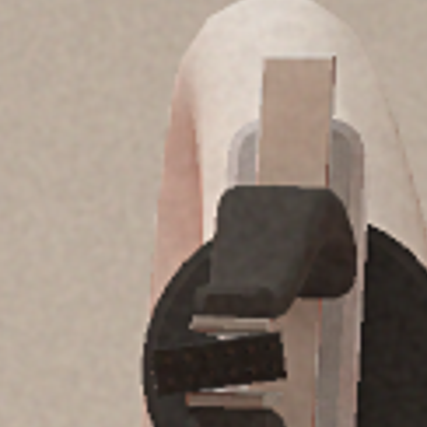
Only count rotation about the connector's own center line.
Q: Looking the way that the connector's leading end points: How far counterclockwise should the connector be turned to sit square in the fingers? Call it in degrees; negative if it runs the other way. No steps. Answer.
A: 10
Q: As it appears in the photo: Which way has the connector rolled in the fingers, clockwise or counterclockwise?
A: Counterclockwise
